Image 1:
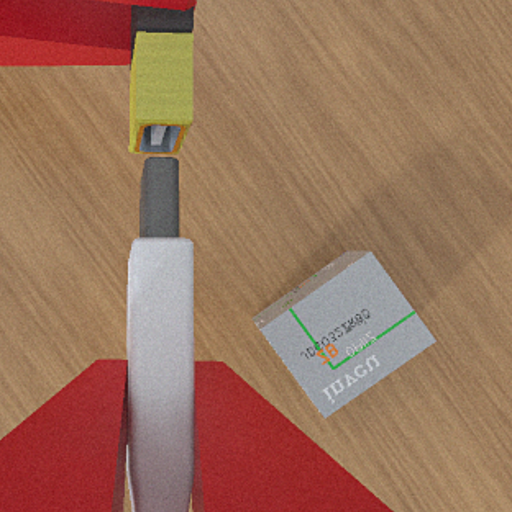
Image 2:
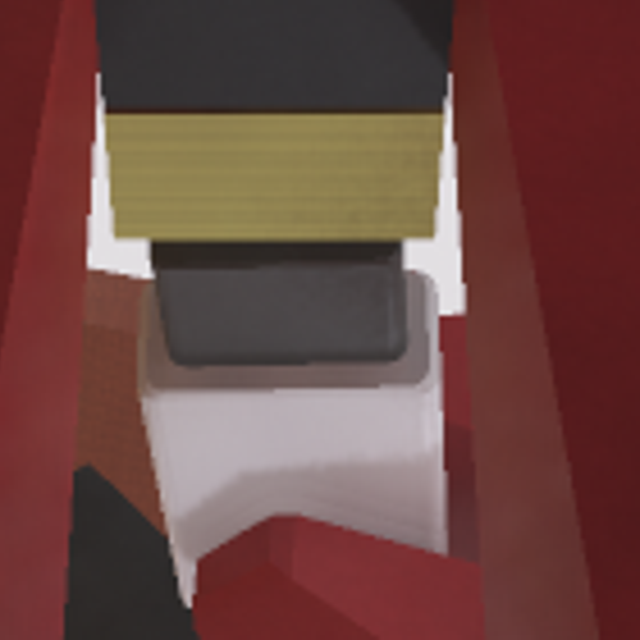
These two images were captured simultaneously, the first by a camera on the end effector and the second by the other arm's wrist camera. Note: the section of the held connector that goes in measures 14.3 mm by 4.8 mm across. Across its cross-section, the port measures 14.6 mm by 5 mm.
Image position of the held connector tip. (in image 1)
[158, 171]
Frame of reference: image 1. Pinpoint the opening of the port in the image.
[159, 139]
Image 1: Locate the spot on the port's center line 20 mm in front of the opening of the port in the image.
[157, 276]
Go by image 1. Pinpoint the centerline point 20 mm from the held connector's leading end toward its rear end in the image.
[158, 309]
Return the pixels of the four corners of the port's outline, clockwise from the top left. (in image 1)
[145, 124], [181, 125], [171, 152], [138, 151]
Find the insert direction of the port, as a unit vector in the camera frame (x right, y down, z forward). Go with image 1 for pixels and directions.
[0.01, -0.99, 0.13]
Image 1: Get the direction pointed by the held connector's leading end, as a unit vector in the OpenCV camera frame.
[0.01, -0.98, 0.20]
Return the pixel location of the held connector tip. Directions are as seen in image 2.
[275, 227]
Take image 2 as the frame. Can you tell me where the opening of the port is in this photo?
[274, 181]
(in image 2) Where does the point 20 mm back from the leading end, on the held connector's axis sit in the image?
[295, 395]
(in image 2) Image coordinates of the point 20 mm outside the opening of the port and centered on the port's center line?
[274, 358]
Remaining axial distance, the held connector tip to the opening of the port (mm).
5 mm
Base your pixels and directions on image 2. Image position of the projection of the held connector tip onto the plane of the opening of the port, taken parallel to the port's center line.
[275, 181]
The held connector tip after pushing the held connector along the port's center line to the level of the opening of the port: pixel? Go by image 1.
[159, 139]
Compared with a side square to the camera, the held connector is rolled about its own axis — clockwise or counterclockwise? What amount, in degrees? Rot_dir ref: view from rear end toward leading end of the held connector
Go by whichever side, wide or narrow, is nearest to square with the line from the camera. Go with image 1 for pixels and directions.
4° clockwise
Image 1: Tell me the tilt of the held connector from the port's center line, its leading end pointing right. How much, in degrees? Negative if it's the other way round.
0
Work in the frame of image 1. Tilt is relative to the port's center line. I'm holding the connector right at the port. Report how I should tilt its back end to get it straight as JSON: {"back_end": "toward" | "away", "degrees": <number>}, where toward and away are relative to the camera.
{"back_end": "away", "degrees": 4}
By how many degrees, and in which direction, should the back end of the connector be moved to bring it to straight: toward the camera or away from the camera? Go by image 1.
4°, away from the camera
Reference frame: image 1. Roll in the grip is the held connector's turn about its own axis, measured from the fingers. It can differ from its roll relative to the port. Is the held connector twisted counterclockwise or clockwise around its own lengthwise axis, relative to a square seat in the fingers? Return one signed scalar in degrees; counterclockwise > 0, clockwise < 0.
-4
